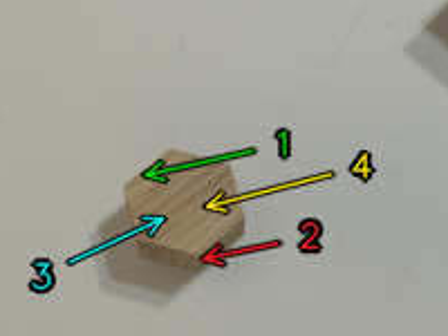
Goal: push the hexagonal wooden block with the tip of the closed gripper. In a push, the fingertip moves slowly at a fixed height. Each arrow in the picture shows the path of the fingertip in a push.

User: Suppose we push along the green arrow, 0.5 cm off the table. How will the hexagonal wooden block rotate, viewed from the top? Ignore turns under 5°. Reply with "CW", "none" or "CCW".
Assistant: CCW
